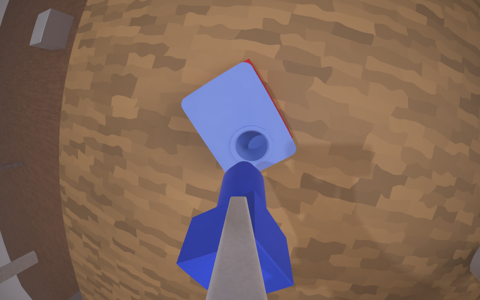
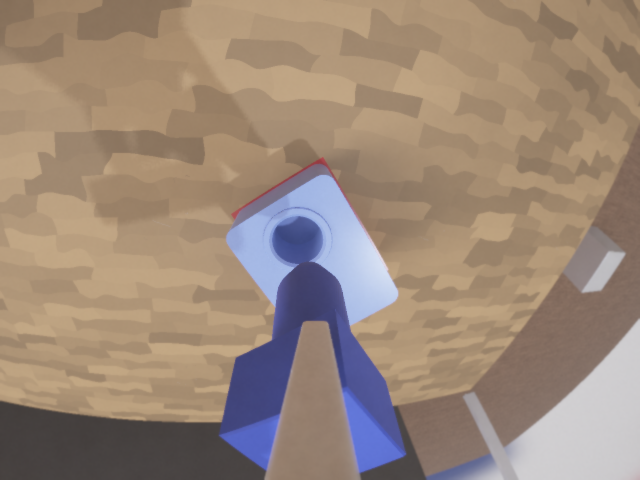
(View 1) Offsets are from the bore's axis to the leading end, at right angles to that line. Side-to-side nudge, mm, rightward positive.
3.8 mm
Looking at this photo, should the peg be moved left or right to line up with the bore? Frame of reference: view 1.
It should be moved right.
